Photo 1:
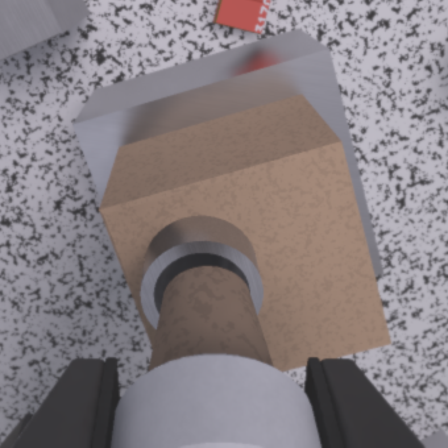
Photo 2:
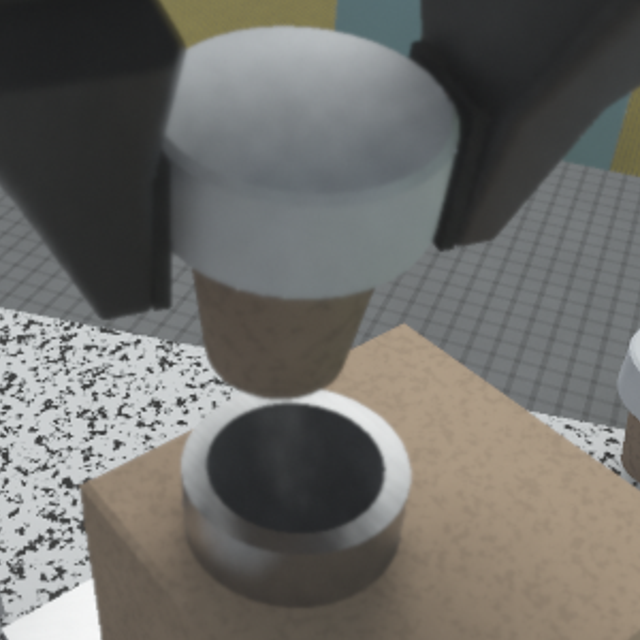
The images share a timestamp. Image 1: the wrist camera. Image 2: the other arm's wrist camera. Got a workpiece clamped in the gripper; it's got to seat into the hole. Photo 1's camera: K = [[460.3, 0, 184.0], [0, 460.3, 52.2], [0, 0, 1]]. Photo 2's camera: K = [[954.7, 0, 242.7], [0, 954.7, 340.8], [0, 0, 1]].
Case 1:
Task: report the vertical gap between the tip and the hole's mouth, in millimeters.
14 mm

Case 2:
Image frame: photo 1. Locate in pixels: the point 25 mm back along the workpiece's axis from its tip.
(212, 412)

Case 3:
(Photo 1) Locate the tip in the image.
(206, 300)

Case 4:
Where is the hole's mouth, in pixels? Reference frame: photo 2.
(295, 463)

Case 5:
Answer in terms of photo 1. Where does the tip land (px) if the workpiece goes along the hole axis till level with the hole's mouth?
(203, 261)

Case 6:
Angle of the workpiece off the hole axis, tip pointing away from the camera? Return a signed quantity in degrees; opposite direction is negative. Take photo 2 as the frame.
7

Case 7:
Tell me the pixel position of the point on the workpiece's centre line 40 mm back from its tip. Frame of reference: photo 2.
(301, 110)

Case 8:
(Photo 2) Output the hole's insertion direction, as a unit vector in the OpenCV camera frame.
[-0.01, 0.78, 0.63]

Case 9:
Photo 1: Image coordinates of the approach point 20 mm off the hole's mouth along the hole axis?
(205, 358)

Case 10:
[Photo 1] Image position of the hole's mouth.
(201, 295)

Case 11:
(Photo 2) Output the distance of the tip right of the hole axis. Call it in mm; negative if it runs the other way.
-4

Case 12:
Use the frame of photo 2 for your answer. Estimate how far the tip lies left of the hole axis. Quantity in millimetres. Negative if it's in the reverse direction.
4

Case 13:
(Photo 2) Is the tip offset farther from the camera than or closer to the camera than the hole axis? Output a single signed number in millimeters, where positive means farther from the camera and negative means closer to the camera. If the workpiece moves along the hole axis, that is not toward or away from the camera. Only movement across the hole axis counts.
10

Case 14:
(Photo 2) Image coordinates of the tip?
(275, 345)

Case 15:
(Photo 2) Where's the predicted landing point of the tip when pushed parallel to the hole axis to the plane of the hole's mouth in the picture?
(272, 415)

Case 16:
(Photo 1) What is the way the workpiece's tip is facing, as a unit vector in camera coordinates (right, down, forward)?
[0.00, -0.35, 0.94]

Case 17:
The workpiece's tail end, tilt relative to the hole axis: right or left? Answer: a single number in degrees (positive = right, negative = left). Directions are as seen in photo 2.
3

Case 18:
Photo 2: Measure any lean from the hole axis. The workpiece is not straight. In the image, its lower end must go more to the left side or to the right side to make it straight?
right

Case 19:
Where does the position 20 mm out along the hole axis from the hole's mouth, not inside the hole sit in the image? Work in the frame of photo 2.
(302, 360)
